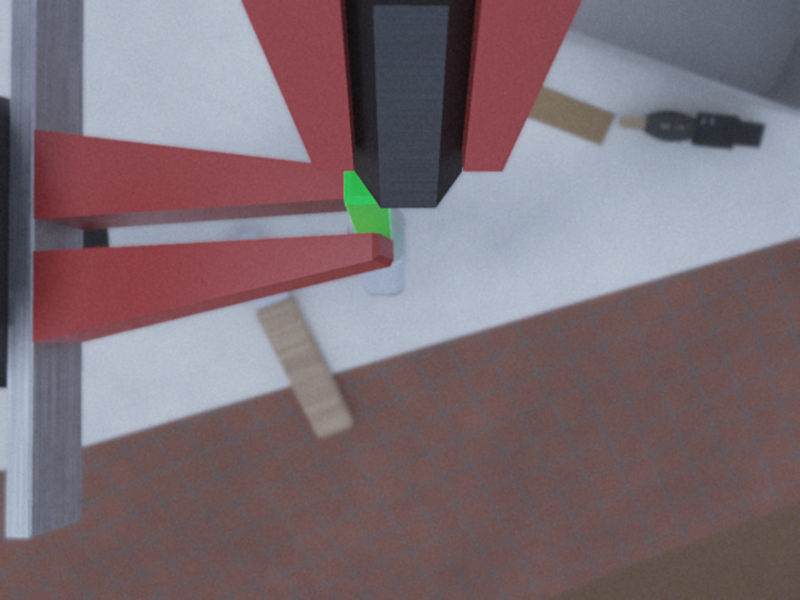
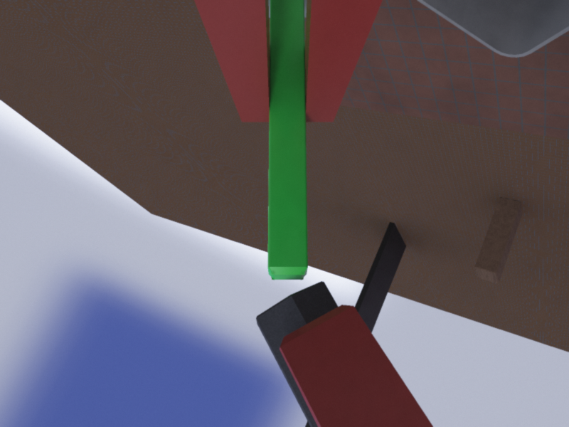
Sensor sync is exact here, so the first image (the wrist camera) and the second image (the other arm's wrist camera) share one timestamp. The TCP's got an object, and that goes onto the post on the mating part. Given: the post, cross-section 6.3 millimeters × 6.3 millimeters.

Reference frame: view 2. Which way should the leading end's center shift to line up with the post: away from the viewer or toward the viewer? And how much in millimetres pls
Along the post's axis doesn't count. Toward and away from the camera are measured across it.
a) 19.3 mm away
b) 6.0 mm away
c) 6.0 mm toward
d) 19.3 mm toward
c

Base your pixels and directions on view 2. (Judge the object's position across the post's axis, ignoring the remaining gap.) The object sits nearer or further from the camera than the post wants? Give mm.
Further, 6.0 mm.

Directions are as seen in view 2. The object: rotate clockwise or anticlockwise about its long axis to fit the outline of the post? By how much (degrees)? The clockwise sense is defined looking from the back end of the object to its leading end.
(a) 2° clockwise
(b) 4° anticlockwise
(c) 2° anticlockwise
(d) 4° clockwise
c

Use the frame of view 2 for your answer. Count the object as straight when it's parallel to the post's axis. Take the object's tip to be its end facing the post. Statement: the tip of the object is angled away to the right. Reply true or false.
false

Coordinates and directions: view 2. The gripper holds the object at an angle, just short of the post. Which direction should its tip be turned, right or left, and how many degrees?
Right, 29 degrees
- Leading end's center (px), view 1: [408, 173]
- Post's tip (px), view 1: [365, 180]
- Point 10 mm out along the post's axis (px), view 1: [362, 163]
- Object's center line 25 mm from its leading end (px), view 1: [410, 20]
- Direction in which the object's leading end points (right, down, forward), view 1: [0.00, 0.53, 0.85]
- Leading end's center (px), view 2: [288, 301]
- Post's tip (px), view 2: [287, 277]
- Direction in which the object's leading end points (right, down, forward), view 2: [-0.48, -0.84, 0.26]
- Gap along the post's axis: 3.1 mm
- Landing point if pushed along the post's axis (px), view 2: [288, 283]
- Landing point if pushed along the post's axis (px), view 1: [408, 178]

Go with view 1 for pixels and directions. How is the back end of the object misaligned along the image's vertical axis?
Tilted up

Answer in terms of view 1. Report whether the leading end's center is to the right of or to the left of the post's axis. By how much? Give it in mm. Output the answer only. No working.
Right, 5.9 mm
